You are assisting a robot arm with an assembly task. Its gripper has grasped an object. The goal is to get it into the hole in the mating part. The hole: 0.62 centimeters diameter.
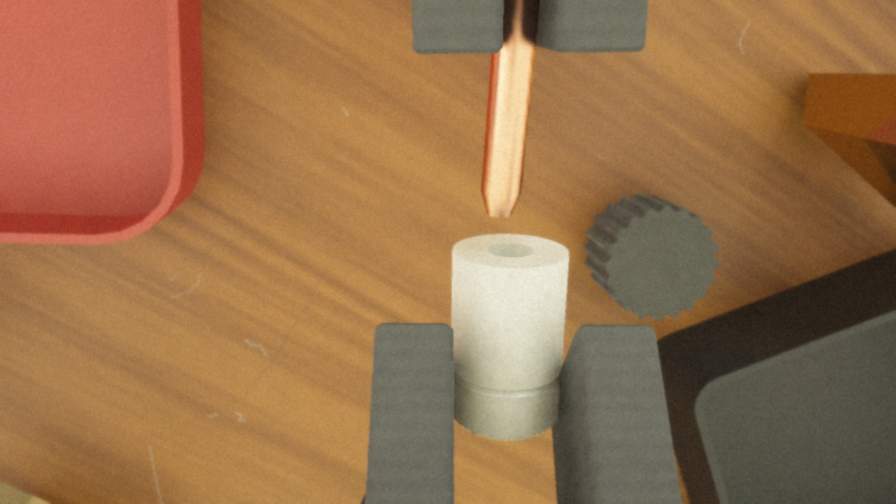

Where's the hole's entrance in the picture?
(510, 250)
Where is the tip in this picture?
(498, 214)
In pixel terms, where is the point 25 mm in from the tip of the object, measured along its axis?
(516, 13)
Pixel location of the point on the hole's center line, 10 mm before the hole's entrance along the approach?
(513, 173)
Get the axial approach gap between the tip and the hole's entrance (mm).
4.0 mm
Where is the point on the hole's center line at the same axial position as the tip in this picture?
(511, 220)
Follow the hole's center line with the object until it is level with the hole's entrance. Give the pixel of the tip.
(497, 243)
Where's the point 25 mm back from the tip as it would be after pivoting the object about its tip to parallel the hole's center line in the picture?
(505, 13)
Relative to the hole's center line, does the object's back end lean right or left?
right
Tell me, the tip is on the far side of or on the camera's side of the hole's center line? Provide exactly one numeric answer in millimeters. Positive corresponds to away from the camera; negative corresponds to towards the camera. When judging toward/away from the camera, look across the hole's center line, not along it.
+2.7
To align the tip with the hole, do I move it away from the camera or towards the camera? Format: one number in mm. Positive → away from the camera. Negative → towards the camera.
-2.7
